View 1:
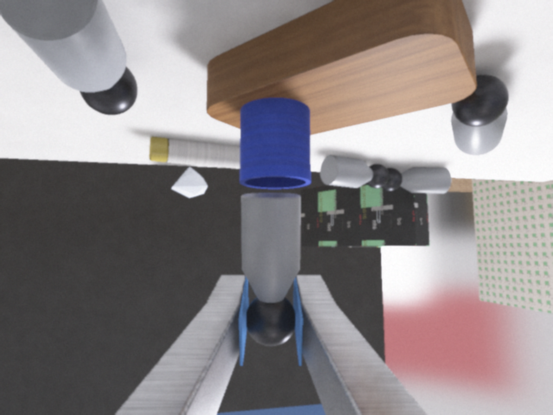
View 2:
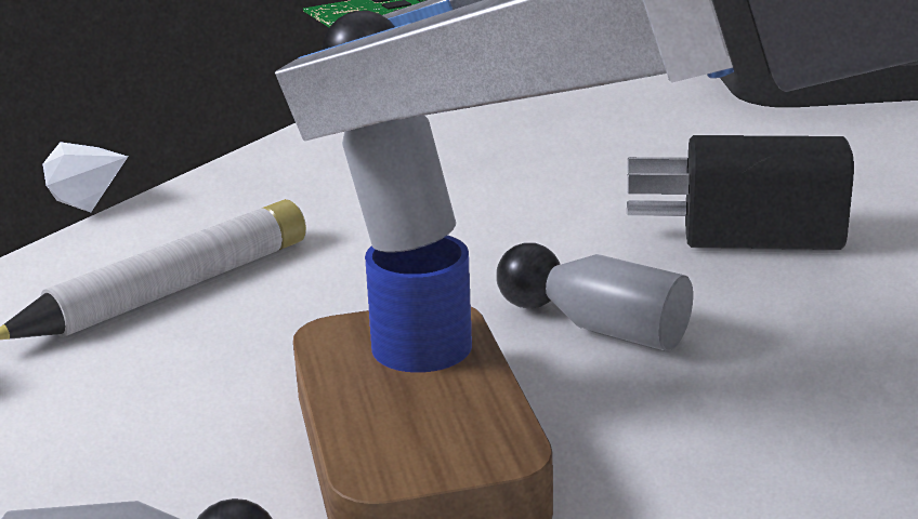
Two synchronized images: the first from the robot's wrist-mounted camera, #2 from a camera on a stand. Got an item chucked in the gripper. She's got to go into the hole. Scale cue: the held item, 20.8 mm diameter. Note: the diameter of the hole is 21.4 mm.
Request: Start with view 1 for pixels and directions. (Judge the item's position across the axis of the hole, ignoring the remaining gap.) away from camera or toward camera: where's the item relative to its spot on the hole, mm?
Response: away from camera, 1.2 mm

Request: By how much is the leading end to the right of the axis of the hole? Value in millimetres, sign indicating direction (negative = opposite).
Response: -1.5

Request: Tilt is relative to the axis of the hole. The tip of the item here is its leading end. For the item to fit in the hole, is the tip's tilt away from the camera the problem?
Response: No

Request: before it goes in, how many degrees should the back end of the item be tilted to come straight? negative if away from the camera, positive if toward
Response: +13°
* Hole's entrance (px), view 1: [275, 182]
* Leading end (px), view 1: [271, 195]
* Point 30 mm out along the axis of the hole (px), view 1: [275, 270]
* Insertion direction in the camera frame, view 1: [0.00, -0.99, 0.11]
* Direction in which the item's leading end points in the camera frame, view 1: [0.00, -0.99, -0.13]
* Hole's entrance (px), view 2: [416, 253]
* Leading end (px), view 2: [414, 235]
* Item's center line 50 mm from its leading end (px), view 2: [357, 32]
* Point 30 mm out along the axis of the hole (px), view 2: [410, 136]
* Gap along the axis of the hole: 4.1 mm
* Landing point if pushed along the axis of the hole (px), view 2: [415, 250]
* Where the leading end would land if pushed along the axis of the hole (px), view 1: [271, 183]
